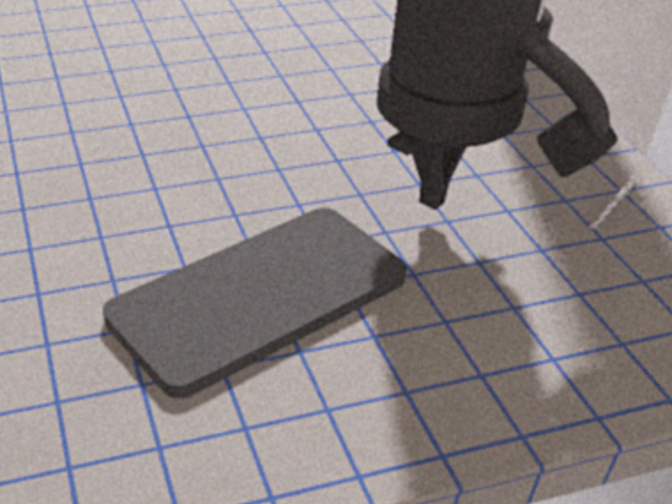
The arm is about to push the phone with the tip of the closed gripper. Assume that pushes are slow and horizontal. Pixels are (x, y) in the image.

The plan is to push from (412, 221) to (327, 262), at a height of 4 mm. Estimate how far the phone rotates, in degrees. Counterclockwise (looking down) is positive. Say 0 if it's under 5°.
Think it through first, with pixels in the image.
In the image, it goes mostly left.
The center of mass is at (259, 292).
The push's line passes through the center of mass.
Pushing left, through the center of mass, slides it with almost no turn.
Answer: 0
